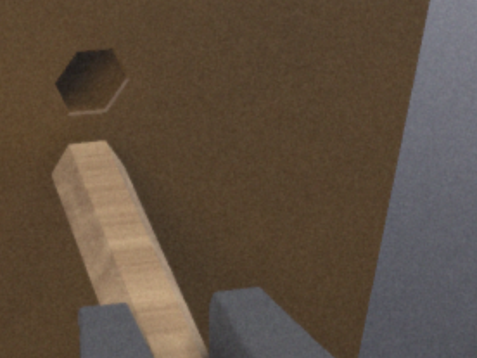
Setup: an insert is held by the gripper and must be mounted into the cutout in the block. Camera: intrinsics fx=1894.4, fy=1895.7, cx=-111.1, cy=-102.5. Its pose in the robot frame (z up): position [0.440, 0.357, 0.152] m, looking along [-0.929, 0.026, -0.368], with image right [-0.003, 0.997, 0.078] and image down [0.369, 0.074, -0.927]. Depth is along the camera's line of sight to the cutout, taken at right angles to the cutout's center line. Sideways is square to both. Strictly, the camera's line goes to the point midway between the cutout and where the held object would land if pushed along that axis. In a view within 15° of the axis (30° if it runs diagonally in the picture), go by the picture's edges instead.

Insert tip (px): (87, 169)
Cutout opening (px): (91, 82)
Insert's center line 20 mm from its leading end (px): (128, 270)
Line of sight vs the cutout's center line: 37°
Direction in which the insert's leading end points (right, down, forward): [-0.11, -0.36, 0.93]
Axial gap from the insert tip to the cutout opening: 1.8 mm
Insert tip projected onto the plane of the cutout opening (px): (80, 161)
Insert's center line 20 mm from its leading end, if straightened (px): (167, 271)

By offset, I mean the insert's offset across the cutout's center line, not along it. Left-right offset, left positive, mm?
6.3 mm

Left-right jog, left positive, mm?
-6.3 mm

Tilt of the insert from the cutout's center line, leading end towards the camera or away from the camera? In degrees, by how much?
Away, 8°

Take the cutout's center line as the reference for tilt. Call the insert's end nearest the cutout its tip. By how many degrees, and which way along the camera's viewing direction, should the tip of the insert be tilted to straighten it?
8° toward the camera

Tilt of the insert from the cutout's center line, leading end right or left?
Right

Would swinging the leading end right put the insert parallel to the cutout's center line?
No

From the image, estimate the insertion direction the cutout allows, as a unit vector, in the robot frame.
[-0.95, -0.31, 0.00]

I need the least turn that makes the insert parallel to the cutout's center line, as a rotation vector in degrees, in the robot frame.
[0, 1, 12]

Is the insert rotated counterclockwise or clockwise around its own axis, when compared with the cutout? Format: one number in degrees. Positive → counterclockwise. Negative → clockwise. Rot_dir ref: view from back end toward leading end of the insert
8

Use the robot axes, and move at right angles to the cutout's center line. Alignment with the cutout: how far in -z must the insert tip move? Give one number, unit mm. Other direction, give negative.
-9.6

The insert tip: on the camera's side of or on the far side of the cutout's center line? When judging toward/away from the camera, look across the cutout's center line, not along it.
Far side

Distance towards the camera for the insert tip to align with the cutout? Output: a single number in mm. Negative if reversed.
7.2
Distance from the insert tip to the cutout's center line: 9.6 mm
